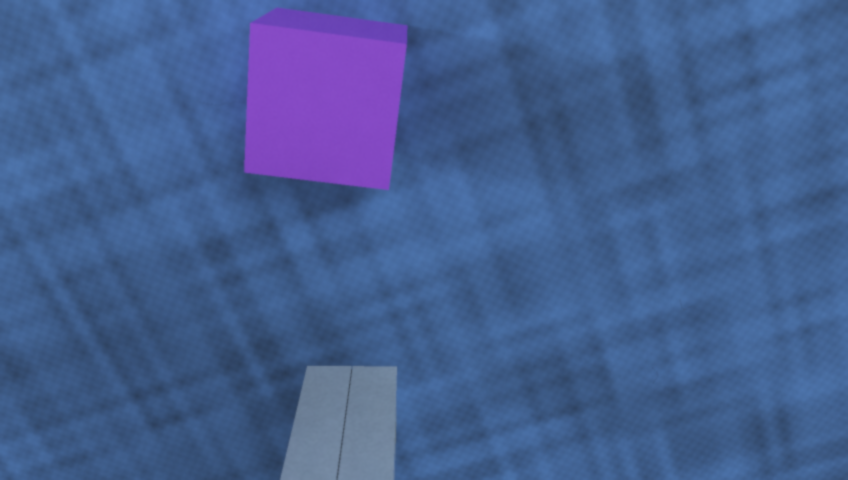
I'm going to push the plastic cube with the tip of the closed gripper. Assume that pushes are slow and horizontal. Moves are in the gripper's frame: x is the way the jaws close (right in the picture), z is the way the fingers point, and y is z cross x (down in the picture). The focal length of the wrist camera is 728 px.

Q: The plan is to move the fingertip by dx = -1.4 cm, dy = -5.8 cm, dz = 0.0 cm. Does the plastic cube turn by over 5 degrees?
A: Yes

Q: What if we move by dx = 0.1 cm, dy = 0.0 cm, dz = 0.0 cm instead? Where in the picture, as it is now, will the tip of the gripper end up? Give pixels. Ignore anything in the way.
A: [358, 385]

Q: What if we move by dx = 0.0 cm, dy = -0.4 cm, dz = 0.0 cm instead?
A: [352, 368]
